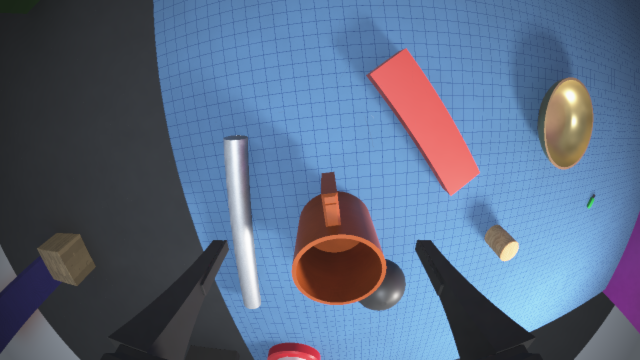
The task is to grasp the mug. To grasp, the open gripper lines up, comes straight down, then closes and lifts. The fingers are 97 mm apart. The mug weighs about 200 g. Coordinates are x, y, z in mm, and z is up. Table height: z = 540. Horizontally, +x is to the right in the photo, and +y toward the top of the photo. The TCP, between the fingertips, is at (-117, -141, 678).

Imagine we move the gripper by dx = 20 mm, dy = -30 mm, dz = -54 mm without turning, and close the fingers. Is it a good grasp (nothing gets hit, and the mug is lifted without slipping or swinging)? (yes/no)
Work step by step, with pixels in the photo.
Open fingertips: (283, 237) and (412, 235)
Their height above the table: 84 mm
Way in: clear.
Between the pads: nothing. They close 2 mm short of it.
Answer: no

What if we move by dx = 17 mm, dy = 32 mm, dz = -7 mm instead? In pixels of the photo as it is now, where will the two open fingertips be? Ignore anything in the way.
(257, 183) and (451, 182)

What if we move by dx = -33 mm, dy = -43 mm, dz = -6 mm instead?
(196, 288) and (346, 297)
